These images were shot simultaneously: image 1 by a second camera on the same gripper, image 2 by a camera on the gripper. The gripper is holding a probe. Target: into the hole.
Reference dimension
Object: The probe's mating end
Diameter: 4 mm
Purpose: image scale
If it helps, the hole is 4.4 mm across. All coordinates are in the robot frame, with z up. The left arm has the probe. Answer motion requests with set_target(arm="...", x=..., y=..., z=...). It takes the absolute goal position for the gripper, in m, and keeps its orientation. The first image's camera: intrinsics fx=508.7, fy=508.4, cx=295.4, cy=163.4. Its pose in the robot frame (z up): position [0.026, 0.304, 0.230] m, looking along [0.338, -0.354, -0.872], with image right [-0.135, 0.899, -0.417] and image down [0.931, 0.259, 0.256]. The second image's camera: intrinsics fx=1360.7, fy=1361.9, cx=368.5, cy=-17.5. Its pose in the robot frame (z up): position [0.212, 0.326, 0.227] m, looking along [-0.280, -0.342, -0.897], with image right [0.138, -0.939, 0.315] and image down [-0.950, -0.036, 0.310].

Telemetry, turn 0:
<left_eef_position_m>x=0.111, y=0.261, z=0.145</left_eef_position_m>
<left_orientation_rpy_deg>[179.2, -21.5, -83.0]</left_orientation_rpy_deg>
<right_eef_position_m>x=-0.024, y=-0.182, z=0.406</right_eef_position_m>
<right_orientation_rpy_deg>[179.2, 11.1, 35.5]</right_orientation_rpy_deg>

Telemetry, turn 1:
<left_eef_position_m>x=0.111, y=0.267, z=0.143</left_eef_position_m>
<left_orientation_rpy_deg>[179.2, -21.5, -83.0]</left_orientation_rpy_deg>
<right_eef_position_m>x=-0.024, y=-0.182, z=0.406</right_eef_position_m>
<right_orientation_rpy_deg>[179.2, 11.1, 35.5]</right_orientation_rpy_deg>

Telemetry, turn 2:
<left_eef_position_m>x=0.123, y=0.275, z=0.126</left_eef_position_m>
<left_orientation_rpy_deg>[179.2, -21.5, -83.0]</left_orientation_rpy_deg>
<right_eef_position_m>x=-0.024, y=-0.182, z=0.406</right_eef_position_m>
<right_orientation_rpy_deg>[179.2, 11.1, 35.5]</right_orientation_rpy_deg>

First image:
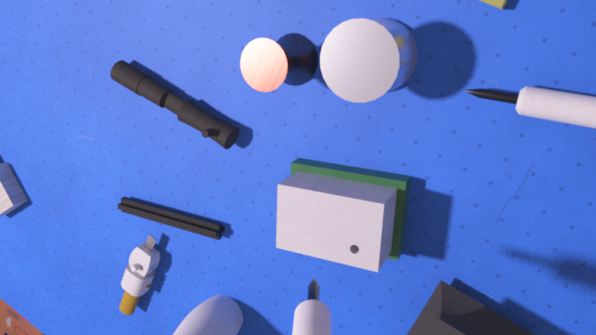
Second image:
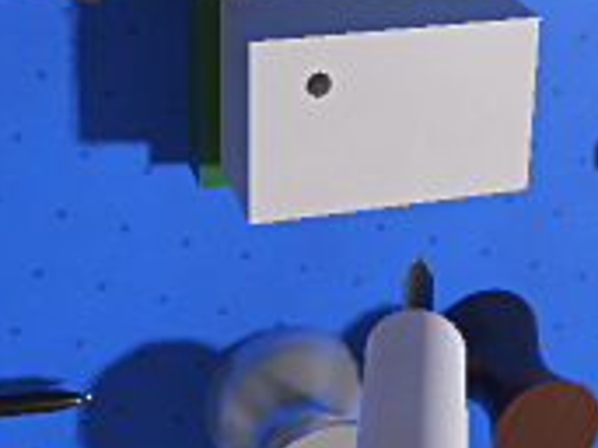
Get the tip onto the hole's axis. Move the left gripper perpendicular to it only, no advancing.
set_target(arm="left", x=0.130, y=0.277, z=0.126)
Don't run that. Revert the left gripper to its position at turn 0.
set_target(arm="left", x=0.111, y=0.261, z=0.145)
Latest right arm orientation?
[179.2, 11.1, 35.5]
